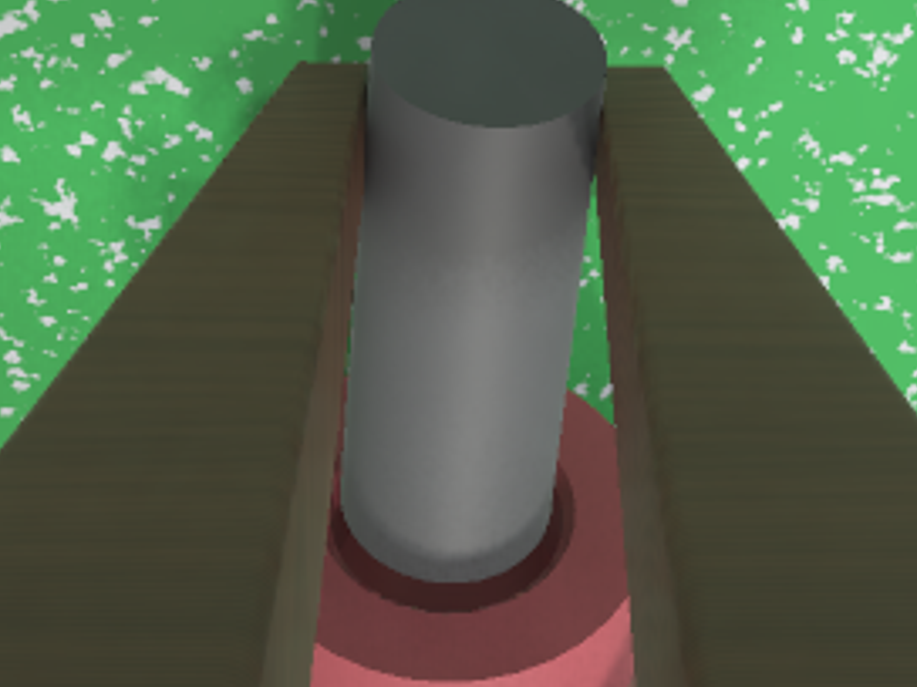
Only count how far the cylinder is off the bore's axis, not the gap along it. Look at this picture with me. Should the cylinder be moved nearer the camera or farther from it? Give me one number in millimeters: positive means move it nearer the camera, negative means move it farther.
-1 mm
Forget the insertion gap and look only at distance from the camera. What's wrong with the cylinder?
Too close to the camera.
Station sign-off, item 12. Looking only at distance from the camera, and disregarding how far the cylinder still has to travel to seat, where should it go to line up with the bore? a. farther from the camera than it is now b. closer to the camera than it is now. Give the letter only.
a
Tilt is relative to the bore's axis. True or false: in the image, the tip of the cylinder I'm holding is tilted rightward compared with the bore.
False
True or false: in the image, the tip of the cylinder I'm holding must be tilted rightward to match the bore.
True
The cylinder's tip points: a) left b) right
a
